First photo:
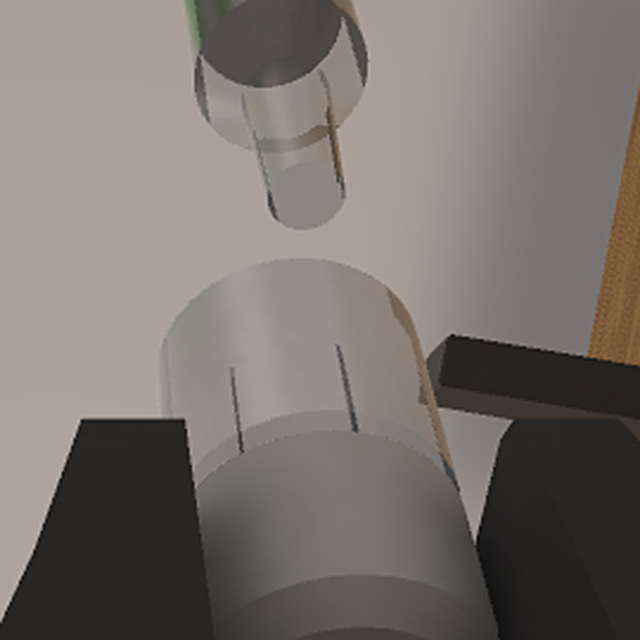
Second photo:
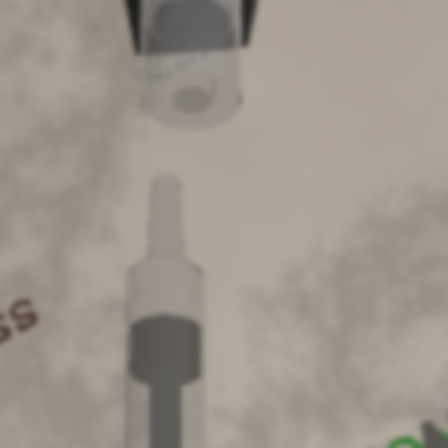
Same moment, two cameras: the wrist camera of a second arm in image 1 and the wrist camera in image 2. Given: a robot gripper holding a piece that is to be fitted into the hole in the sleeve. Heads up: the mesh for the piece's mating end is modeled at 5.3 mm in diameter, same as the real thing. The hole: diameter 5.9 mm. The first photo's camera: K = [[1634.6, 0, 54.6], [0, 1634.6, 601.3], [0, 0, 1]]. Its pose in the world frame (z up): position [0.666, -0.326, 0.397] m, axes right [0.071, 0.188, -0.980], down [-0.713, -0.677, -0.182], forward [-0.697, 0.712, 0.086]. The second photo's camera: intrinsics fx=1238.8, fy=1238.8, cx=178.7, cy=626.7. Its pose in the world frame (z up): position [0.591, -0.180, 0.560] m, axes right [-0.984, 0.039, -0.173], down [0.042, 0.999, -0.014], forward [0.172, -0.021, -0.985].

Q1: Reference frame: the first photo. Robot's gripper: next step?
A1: Move the piece 0.27 cm to the left and 0.32 cm away from the viewer. Then guide it straight in.
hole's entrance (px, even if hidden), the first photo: [287, 371]
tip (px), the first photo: [306, 196]
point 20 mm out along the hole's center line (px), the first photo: [253, 173]
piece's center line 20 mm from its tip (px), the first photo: [271, 30]
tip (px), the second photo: [166, 182]
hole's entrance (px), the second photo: [191, 100]
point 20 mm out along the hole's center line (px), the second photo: [192, 234]
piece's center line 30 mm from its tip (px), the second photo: [165, 389]
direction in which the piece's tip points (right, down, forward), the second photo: [0.00, -0.98, 0.21]
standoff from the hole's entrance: 1.10 cm
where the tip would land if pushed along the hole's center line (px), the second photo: [165, 110]
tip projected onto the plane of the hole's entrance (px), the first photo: [330, 310]
